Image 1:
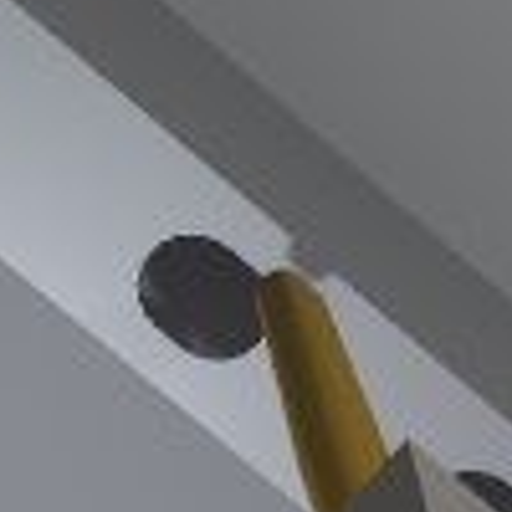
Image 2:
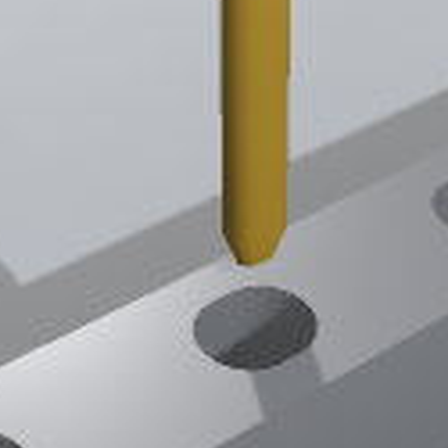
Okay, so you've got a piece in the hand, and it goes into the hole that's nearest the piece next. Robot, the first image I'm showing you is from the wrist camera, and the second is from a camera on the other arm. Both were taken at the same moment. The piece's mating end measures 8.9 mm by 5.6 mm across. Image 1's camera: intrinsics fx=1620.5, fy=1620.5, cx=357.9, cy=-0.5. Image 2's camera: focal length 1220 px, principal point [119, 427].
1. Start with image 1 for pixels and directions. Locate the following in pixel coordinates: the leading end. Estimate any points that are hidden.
[288, 294]
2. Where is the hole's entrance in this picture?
[204, 298]
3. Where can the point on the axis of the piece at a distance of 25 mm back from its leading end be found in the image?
[309, 357]
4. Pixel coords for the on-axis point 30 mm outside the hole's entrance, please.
[157, 416]
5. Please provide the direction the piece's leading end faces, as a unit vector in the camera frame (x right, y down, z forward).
[-0.13, -0.07, 0.99]
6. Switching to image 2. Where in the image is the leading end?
[254, 257]
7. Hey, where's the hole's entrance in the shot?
[255, 326]
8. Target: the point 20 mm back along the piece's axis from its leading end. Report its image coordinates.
[255, 110]
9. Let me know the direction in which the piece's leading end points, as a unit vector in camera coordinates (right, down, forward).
[0.06, 0.80, 0.60]
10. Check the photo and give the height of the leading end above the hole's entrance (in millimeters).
2.6 mm
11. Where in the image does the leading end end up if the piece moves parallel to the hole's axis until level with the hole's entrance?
[252, 272]
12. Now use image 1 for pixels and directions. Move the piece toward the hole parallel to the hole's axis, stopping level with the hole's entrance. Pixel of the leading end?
[290, 285]
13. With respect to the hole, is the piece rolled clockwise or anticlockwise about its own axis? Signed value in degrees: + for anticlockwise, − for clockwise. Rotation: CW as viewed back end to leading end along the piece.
0
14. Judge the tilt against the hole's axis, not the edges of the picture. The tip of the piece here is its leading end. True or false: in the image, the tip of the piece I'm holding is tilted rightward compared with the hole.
False
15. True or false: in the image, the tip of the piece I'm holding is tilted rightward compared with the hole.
False
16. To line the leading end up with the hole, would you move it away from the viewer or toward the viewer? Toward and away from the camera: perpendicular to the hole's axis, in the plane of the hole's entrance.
away
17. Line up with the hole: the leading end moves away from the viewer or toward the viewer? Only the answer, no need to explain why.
away
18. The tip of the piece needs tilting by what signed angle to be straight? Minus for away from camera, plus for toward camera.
+11°
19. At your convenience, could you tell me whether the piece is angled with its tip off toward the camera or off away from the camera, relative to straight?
Away
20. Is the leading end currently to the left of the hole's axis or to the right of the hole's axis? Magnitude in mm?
right, 9.0 mm
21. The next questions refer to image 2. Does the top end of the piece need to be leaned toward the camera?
Yes
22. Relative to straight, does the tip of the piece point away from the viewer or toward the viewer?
toward
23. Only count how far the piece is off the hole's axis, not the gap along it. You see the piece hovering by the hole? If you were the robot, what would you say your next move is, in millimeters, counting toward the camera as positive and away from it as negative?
+10.1 mm
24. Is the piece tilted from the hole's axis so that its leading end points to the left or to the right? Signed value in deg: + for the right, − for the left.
8
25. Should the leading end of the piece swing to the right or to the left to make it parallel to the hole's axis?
left
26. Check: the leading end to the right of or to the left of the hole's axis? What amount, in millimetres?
left, 1.5 mm
